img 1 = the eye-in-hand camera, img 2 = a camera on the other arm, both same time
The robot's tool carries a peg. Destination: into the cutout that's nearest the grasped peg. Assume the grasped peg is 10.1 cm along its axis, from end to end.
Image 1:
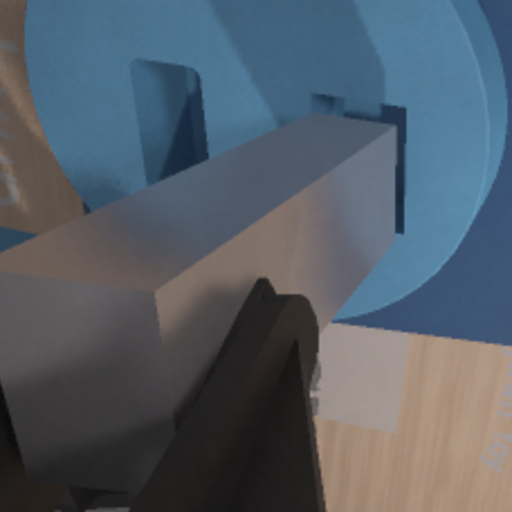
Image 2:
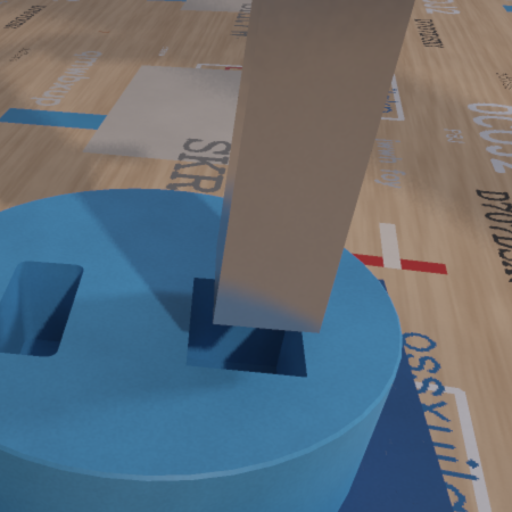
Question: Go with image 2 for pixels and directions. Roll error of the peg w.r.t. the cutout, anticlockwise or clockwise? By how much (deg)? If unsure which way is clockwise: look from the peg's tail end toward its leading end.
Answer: 0°
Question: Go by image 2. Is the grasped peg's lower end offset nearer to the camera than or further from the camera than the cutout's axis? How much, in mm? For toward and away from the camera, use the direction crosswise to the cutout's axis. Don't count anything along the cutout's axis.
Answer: 0 mm
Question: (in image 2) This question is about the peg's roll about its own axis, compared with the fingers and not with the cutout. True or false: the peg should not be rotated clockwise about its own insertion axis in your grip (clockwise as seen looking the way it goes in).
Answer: True
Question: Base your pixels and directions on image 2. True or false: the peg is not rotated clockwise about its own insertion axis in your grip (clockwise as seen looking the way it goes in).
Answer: False
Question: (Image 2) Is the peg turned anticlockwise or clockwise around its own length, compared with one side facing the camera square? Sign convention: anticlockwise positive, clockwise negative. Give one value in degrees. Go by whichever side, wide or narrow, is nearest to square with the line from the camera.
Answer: 8
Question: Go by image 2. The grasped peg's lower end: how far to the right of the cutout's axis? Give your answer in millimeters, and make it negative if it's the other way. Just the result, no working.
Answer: 2
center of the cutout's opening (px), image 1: (359, 166)
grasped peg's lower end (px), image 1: (355, 180)
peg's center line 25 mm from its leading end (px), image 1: (318, 209)
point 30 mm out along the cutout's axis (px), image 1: (317, 198)
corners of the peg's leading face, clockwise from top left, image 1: (312, 112), (396, 125), (394, 242), (317, 231)
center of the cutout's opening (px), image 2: (245, 322)
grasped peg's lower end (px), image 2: (263, 286)
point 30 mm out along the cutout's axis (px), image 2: (269, 196)
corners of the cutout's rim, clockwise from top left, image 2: (193, 277), (296, 285), (307, 377), (186, 365)
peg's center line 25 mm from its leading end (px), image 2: (286, 172)
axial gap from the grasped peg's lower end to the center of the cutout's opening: 10 mm
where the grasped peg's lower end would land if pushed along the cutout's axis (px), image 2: (255, 325)
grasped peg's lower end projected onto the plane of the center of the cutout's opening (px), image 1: (367, 170)
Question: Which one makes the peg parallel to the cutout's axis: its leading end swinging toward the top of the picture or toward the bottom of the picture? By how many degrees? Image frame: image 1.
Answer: 0°
